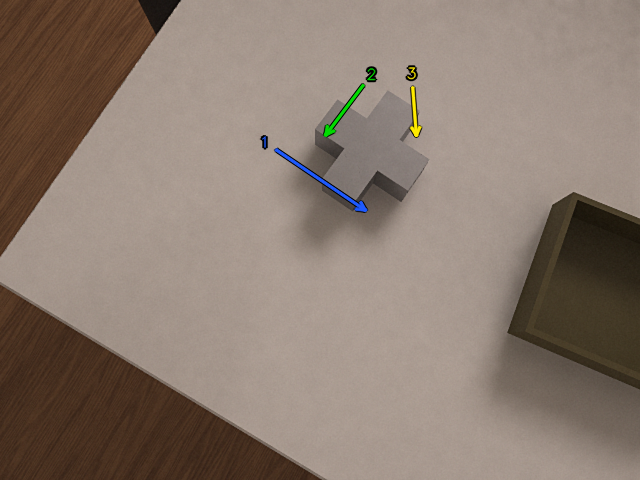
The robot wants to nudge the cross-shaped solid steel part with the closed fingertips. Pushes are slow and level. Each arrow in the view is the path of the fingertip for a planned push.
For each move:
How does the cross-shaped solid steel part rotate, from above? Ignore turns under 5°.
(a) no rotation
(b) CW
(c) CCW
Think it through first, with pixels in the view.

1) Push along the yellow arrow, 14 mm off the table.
Center of mass: (369, 151)
Path: (412, 87) to (416, 135)
Looking along the push, its line passes 33 mm left of the center of mass.
Pushing on the left turns it clockwise.
Answer: b
